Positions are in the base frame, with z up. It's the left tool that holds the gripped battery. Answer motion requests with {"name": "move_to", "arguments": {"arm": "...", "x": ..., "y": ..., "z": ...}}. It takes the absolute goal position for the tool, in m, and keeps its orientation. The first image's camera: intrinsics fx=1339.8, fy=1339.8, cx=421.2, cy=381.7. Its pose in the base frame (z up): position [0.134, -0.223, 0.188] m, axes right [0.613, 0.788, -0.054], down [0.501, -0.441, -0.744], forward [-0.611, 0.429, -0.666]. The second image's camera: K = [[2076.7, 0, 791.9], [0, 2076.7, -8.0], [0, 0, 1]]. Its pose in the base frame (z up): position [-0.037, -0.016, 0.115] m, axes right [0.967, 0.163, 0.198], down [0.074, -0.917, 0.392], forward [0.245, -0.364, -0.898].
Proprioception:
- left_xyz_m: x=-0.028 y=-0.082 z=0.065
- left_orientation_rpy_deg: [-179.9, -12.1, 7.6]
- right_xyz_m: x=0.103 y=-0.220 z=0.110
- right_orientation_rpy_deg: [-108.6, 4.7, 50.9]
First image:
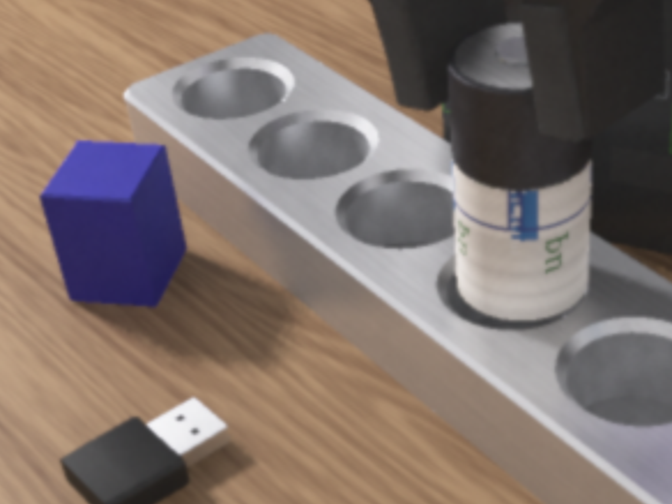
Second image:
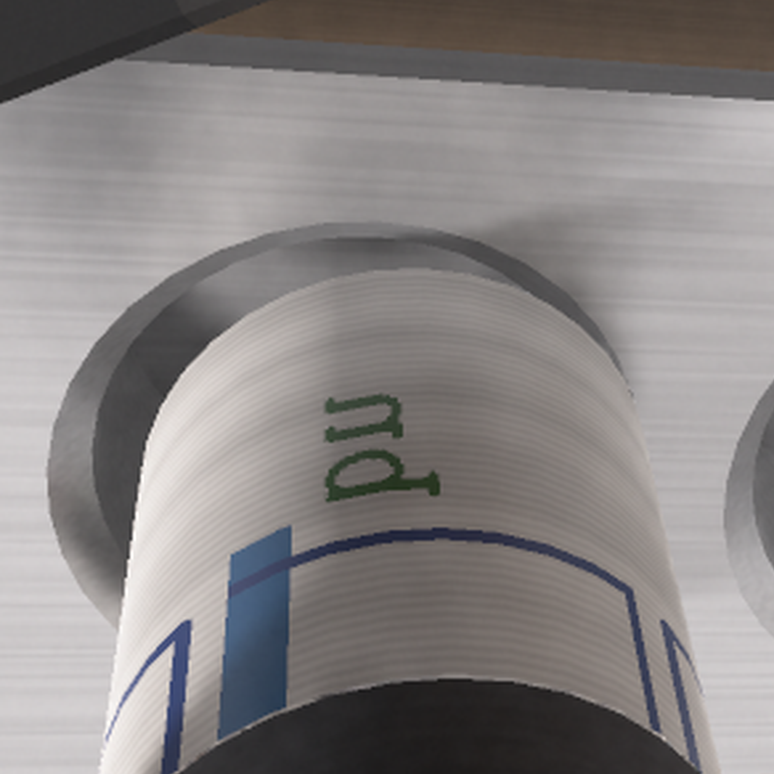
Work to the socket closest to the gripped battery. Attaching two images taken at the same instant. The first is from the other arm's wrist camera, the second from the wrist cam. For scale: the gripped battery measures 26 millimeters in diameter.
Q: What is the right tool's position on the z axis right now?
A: 0.110

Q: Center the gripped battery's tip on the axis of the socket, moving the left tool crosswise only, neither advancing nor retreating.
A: {"name": "move_to", "arguments": {"arm": "left", "x": -0.030, "y": -0.083, "z": 0.065}}
